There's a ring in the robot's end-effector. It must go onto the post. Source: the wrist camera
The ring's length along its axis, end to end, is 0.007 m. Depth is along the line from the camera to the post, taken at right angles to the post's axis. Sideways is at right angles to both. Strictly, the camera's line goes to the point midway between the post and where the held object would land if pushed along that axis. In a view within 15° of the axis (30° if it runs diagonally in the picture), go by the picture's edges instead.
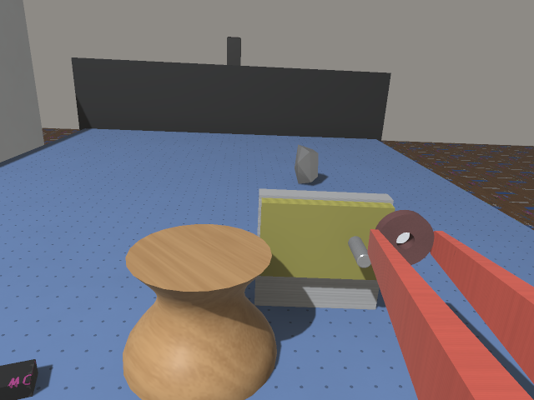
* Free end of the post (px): (364, 261)
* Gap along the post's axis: 8 mm
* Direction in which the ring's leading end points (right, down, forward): [-0.01, -0.31, 0.95]
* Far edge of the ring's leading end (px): (413, 255)
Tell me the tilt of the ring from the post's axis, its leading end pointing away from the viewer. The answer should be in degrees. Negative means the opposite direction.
1
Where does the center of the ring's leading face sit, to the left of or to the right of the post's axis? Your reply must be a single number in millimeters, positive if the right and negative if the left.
22
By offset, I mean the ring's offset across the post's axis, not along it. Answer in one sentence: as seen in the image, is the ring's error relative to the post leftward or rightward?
Its error is rightward.
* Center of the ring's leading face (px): (400, 235)
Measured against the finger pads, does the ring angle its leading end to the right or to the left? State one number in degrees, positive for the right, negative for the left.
0
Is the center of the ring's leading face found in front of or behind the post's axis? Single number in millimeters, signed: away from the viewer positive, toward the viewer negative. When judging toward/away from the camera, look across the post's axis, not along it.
-8
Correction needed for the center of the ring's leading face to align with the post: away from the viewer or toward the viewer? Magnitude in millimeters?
Away, 8 mm
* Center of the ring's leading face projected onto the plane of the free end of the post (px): (395, 228)
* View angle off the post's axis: 32°
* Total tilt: 1°
